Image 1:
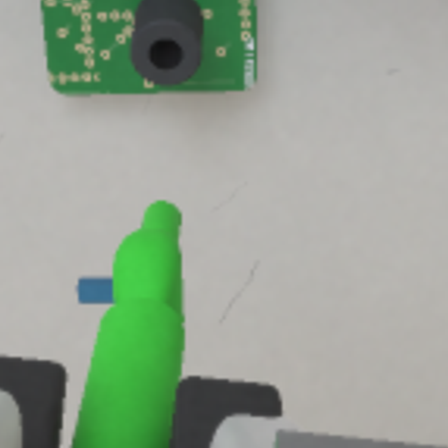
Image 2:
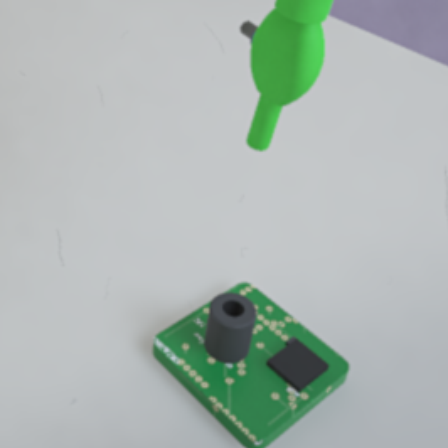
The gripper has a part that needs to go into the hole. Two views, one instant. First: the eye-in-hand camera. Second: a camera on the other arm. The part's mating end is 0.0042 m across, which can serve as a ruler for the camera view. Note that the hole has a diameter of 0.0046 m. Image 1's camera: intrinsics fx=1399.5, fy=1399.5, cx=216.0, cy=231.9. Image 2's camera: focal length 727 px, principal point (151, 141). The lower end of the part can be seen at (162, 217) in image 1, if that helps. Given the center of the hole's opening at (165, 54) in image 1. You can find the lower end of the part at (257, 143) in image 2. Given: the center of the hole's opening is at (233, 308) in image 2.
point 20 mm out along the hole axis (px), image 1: (159, 123)
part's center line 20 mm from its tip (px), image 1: (147, 303)
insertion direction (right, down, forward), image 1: [0.01, -0.53, 0.85]
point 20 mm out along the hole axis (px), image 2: (246, 235)
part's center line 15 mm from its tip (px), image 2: (280, 72)
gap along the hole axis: 41.9 mm
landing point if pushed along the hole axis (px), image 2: (227, 310)
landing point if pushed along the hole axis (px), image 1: (175, 56)

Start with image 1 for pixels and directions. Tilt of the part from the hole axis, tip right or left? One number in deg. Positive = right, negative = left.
2

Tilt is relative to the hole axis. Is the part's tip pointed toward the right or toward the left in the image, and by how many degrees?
Toward the right, 2°

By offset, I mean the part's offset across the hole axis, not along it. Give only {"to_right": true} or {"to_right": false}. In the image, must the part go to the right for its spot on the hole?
{"to_right": false}

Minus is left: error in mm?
1.3 mm

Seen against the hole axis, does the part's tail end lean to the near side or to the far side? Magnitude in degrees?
7° to the near side

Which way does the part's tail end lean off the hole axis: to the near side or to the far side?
near side

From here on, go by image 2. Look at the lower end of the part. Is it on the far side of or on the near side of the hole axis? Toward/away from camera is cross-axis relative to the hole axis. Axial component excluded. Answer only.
near side
